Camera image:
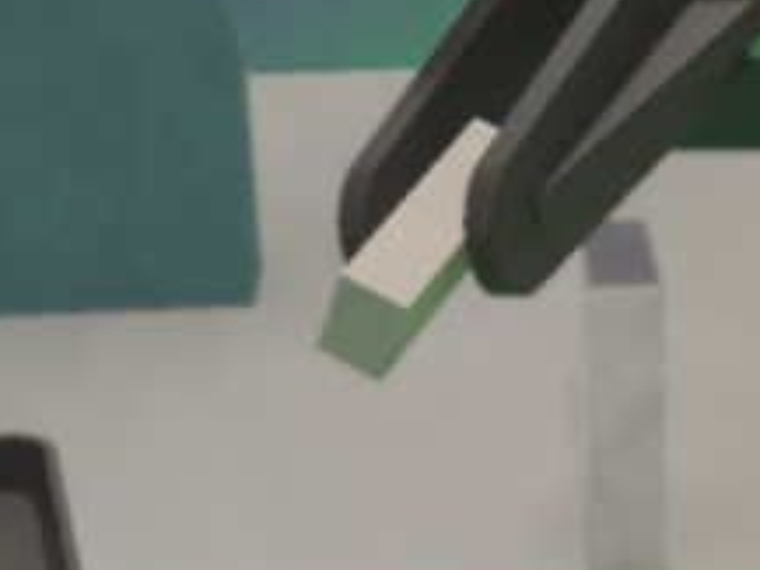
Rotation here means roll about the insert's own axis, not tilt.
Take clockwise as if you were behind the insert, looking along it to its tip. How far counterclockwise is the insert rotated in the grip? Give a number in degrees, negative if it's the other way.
+31.6
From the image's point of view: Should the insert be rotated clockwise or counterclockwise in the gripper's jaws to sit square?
Counterclockwise
